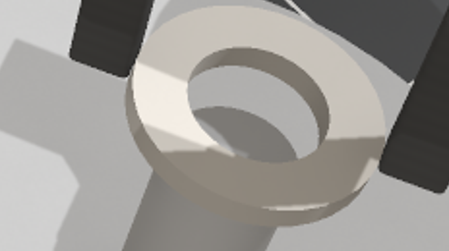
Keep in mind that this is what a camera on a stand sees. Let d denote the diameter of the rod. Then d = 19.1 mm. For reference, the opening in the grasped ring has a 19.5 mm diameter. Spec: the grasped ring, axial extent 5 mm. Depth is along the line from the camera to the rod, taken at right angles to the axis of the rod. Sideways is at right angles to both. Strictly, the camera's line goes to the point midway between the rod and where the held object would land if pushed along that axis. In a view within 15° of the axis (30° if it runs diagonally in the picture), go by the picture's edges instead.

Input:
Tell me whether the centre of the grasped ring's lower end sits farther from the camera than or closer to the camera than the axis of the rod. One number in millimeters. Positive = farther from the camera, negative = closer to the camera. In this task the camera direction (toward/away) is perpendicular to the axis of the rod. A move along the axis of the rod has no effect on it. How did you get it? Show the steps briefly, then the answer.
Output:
Leading end at x=248, y=122, rod at x=231, y=160
Gap along the axis ≈ 8.1 mm
Pushed straight on, it lands at x=233, y=154
Its miss has a component of 5.8 px farther from the camera
Scale that way ≈ 5.44 px/mm
Offset = 5.8 / 5.44 = 1.1 mm
Final answer: +1.1

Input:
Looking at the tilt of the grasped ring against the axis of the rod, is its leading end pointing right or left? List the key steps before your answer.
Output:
Leading end at x=248, y=122
10 mm back along its center line: x=270, y=81
If it were straight, that would be at x=266, y=79
The difference has a component of 3.9 px right
At about 7.78 px/mm, that's 3.9 / 7.78 = 0.5 mm
Its upper end leans asin(0.5 / 10) = 3° that way, so its leading end points left
Final answer: Left

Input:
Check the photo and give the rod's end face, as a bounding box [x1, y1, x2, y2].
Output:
[164, 106, 299, 215]

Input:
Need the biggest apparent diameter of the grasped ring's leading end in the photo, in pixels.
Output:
259 px

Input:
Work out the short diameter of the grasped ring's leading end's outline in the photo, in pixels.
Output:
189 px

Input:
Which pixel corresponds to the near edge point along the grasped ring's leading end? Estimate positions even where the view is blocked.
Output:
x=208, y=211
